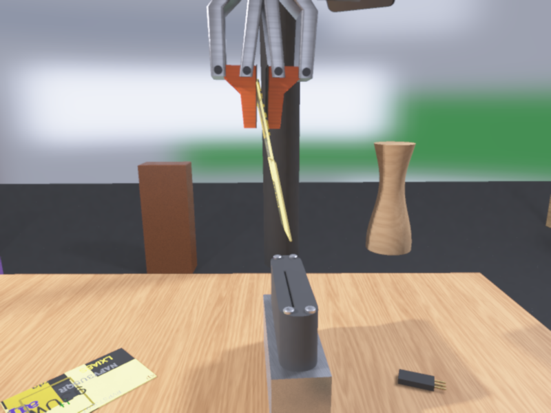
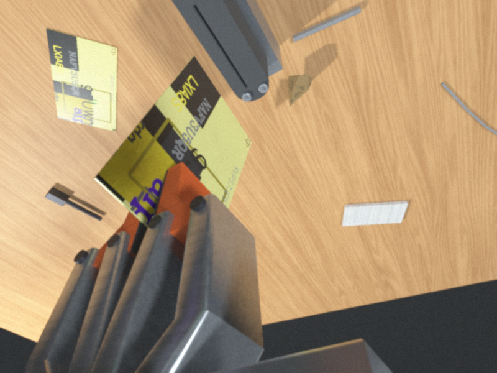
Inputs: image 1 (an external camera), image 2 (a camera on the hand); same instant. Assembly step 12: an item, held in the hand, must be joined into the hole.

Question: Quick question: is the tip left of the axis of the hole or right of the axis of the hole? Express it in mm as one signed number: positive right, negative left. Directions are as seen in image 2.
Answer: 4.9
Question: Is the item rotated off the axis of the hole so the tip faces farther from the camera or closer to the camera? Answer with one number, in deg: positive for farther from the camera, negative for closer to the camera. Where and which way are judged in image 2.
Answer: -3
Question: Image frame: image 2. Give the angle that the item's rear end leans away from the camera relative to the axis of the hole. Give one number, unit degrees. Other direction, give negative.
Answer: 3
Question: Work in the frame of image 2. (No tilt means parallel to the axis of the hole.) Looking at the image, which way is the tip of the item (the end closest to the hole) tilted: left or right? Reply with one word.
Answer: right
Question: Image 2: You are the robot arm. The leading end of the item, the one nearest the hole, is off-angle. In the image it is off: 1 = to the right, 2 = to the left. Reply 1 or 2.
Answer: 1
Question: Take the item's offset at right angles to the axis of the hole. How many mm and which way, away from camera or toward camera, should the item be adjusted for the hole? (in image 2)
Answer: 9.8 mm toward the camera.
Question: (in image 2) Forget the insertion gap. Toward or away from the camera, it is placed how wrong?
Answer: Too far away from the camera
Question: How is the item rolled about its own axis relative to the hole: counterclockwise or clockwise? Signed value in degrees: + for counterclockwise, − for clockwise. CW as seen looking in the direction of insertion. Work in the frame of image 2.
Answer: 1
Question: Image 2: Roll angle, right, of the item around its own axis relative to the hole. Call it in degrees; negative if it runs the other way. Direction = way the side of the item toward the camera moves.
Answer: -1
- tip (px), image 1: (286, 231)
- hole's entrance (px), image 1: (288, 287)
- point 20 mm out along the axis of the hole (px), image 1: (288, 258)
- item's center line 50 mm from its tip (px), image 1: (269, 149)
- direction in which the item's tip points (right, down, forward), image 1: [0.20, 0.97, 0.15]
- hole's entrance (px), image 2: (222, 50)
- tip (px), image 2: (224, 102)
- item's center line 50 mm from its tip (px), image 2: (192, 164)
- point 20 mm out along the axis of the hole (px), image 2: (220, 64)
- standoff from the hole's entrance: 41.3 mm
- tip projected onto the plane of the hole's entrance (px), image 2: (228, 67)
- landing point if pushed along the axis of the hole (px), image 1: (286, 294)
